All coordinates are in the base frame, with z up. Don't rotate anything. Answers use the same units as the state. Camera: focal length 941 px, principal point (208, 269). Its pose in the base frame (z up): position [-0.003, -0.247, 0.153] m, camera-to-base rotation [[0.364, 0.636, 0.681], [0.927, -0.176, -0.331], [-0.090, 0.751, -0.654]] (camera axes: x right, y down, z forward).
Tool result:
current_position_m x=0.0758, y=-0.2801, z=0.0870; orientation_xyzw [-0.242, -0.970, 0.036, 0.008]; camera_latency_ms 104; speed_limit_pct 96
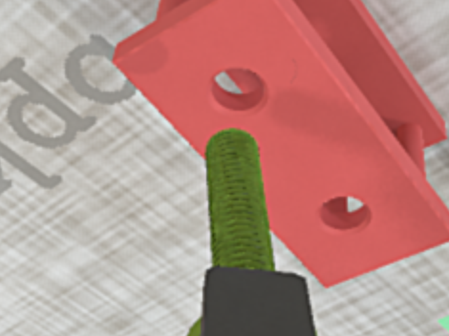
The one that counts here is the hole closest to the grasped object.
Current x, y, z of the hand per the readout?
x=0.0758, y=-0.2801, z=0.0870
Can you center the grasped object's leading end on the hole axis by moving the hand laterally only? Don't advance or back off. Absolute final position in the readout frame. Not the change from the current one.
x=0.0791, y=-0.2818, z=0.0870
